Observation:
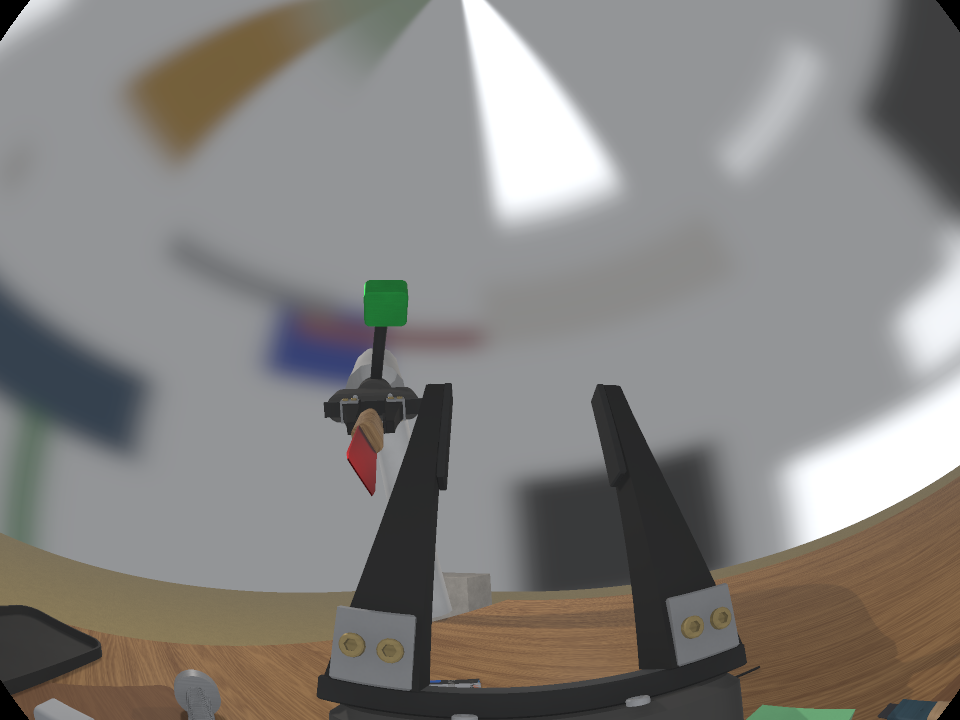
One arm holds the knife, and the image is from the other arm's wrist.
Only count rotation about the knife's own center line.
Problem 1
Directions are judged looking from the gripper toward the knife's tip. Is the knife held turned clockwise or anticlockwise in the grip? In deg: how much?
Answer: 27° clockwise
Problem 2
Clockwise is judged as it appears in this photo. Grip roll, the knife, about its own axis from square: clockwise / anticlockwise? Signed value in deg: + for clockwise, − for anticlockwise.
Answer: -27
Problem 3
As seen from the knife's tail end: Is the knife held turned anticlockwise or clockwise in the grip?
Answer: Clockwise
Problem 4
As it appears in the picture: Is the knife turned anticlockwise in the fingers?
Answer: Yes
